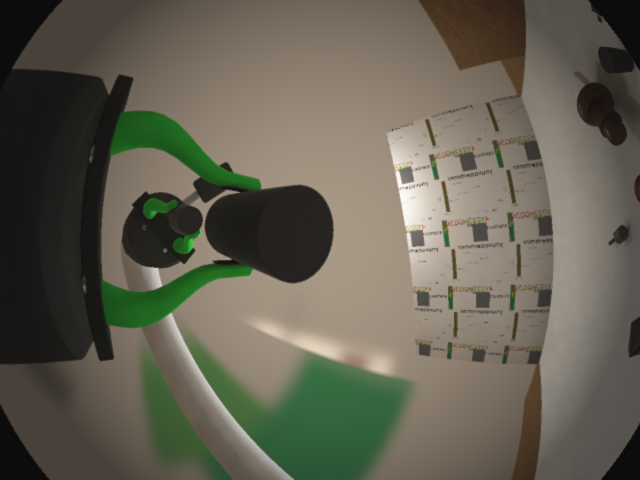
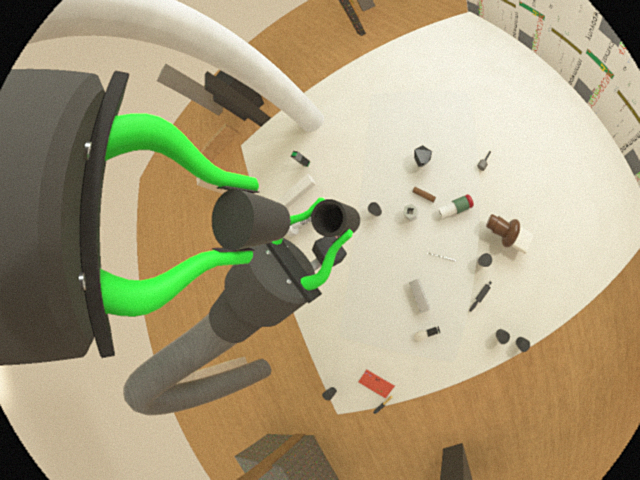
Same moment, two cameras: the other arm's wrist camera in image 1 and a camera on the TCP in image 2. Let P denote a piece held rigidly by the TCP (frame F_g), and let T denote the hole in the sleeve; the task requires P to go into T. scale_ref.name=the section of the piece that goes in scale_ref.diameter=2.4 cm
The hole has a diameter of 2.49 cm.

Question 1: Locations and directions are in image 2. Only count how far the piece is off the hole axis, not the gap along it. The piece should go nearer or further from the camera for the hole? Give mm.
Nearer, 5.4 mm.
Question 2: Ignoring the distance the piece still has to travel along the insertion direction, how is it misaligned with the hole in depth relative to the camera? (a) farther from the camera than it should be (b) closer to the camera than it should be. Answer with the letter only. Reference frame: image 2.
a
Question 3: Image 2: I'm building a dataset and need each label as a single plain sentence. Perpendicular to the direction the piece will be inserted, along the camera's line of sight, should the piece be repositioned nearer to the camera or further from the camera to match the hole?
It should be repositioned nearer to the camera.
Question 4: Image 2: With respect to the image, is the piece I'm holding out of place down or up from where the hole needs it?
down
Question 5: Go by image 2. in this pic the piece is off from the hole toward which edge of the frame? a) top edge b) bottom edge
b
